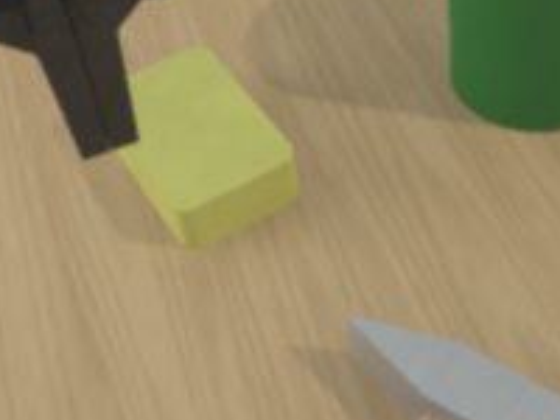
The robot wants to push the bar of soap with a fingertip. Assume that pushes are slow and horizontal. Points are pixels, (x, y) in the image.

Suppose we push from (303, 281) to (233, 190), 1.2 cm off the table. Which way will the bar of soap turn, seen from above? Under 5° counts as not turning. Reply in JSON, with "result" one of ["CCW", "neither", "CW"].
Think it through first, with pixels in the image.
In the image, it goes mostly up.
The center of mass is at (196, 143).
The push's line passes through the center of mass.
Pushing up, through the center of mass, slides it with almost no turn.
Answer: {"result": "neither"}
